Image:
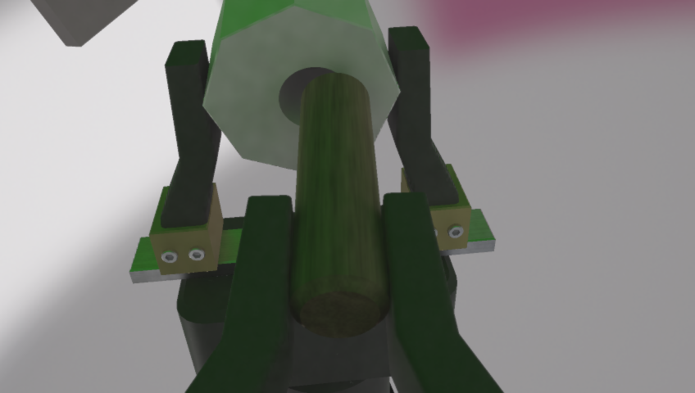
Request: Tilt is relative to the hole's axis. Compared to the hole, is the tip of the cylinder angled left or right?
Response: Right.

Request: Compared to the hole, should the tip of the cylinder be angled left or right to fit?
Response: Left.

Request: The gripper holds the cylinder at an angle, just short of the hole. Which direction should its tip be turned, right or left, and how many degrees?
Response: Left, 4 degrees

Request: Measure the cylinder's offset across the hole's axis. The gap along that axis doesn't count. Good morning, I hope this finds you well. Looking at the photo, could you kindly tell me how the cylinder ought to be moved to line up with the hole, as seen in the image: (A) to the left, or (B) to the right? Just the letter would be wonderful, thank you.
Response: A
